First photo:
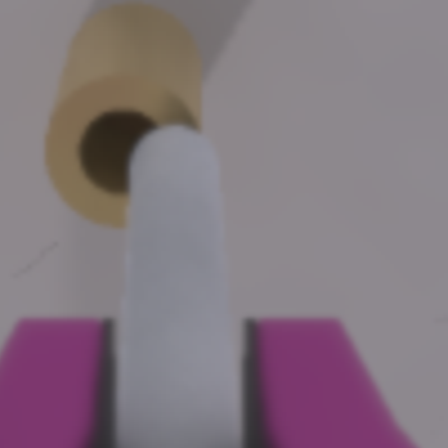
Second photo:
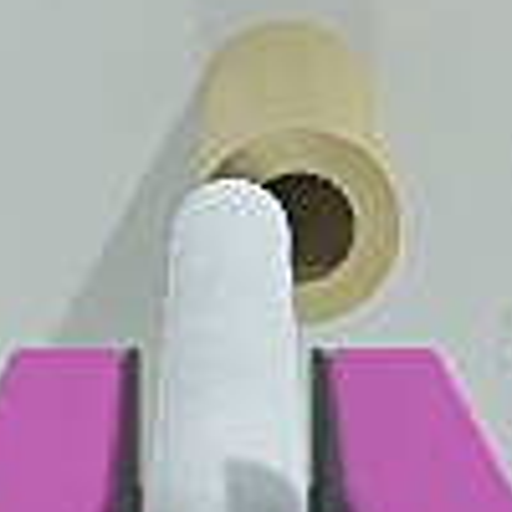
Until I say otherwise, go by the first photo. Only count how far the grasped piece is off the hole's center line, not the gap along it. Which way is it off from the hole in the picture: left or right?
Right
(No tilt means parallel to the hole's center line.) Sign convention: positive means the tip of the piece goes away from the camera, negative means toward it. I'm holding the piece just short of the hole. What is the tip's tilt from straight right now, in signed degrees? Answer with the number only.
-2
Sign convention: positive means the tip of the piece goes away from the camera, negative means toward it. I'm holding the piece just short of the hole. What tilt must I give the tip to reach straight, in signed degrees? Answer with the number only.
2
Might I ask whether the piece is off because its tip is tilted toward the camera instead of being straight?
Yes
